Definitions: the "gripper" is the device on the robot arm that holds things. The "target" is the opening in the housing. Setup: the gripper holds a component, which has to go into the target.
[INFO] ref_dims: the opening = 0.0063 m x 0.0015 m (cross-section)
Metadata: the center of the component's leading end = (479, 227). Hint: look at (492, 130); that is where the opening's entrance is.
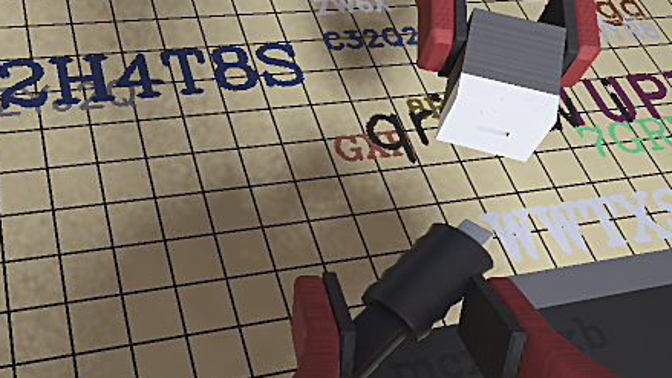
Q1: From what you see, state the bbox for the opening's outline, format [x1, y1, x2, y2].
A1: [475, 124, 510, 137]

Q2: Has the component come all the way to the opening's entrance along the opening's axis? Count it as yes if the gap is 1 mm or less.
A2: No

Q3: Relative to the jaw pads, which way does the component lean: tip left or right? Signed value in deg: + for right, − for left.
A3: 46.5

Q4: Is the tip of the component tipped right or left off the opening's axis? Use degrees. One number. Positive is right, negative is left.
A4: 29.7

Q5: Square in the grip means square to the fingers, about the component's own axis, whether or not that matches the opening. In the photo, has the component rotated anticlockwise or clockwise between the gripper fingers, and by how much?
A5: It has rotated 24.8° anticlockwise between the fingers.

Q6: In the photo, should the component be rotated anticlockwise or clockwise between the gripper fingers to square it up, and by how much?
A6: It should be rotated 24.8° clockwise between the fingers.

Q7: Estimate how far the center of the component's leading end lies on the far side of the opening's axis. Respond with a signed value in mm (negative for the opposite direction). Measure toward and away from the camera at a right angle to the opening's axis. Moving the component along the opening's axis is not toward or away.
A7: -1

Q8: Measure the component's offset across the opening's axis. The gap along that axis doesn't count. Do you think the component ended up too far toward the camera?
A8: Yes

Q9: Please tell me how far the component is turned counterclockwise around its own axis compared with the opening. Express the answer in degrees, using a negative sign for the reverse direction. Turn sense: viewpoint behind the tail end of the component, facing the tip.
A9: 21.4
